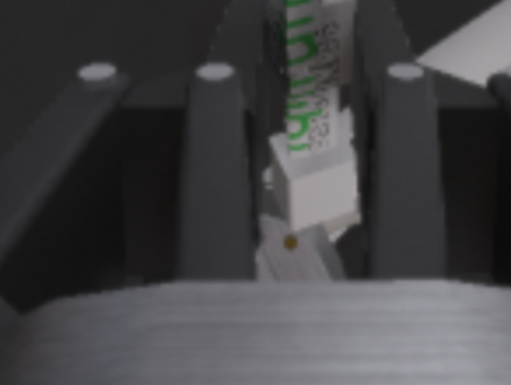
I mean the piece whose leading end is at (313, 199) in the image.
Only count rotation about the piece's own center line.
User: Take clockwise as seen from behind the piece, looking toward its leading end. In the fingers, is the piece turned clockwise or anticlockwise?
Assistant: anticlockwise
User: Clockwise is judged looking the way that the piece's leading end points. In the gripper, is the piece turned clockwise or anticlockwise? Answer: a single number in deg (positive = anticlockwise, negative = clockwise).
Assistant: 21.6
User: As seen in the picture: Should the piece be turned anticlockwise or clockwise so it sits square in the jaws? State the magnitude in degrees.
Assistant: 21.6° clockwise
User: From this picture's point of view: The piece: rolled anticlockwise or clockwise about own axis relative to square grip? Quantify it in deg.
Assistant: 21.6° anticlockwise
